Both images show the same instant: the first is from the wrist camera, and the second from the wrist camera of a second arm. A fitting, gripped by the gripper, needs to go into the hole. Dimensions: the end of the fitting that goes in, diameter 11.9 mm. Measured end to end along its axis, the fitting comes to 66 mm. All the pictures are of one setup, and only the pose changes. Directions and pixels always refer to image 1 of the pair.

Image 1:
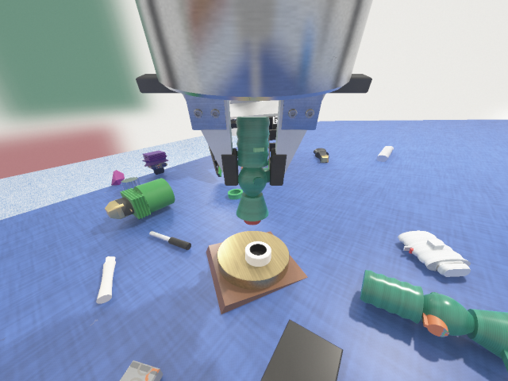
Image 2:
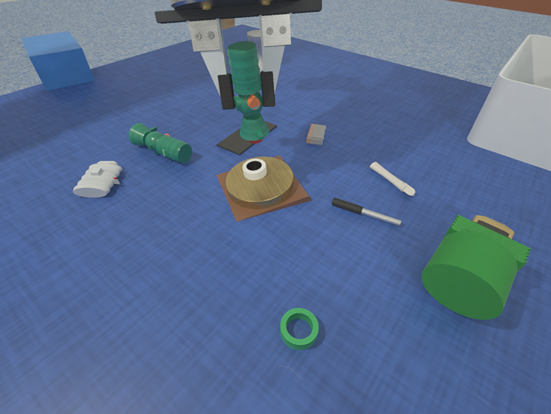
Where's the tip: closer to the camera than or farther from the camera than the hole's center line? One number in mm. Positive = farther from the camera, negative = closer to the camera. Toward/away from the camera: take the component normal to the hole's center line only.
-0.4

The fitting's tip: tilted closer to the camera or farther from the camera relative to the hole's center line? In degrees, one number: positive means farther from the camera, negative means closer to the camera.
0.0

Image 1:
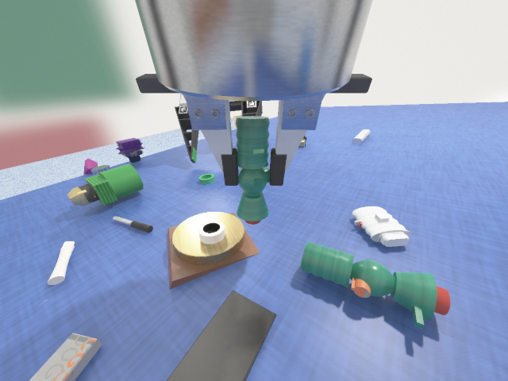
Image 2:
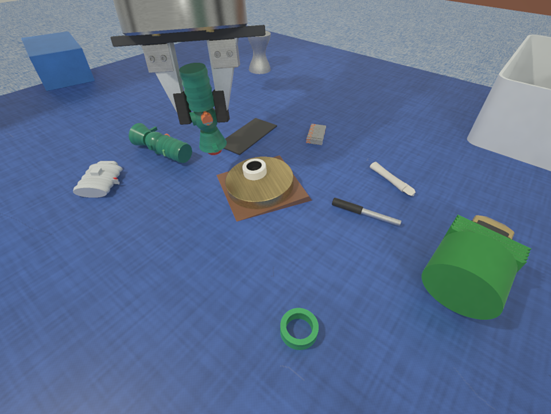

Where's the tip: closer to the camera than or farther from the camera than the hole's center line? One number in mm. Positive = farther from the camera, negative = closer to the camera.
-10.7

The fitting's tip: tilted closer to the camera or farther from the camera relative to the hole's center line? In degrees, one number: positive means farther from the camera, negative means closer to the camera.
0.0

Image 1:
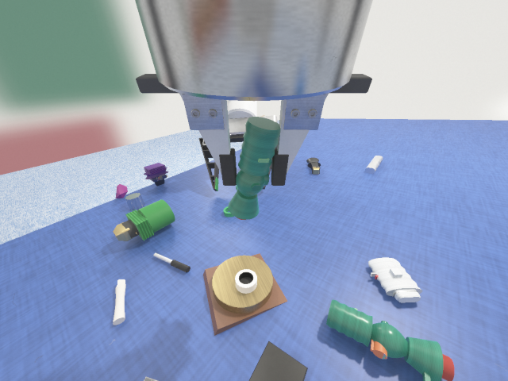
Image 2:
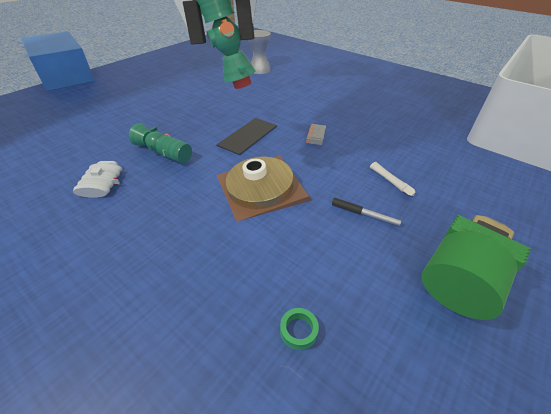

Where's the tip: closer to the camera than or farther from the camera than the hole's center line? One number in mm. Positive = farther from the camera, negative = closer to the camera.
-1.1

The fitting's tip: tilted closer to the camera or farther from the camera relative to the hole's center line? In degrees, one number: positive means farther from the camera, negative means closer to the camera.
12.9
